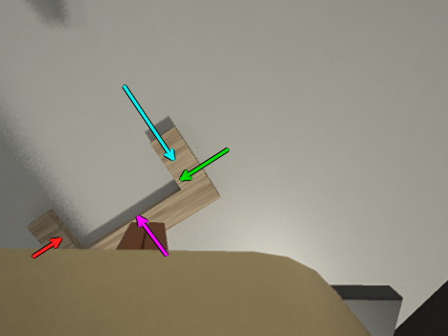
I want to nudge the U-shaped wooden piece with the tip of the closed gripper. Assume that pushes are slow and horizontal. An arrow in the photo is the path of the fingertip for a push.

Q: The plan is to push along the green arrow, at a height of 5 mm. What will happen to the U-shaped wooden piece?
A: It slides along with almost no turn.
